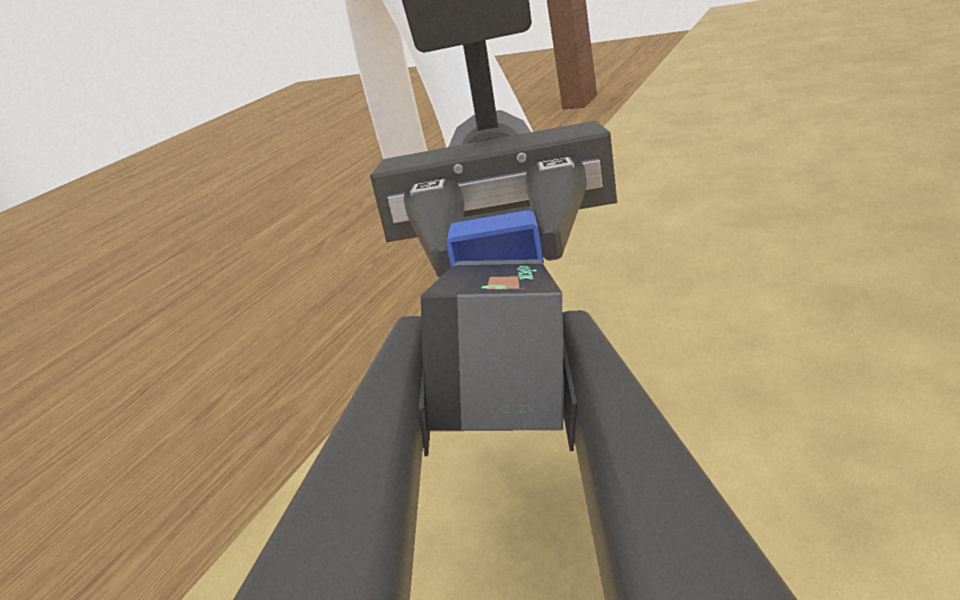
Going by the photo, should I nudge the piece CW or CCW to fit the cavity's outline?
Nudge it 8.3° CCW.
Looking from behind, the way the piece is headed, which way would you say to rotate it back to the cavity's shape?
Counterclockwise.
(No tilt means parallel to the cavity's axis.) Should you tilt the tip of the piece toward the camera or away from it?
toward
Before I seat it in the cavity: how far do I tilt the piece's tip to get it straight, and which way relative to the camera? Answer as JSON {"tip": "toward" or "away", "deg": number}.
{"tip": "toward", "deg": 15.1}
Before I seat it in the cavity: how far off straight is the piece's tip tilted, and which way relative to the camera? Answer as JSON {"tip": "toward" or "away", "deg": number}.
{"tip": "away", "deg": 15.1}
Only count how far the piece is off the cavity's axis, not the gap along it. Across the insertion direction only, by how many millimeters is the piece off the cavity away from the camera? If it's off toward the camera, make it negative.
+2.0 mm
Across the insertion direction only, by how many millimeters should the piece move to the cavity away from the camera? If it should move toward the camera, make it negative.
-2.0 mm
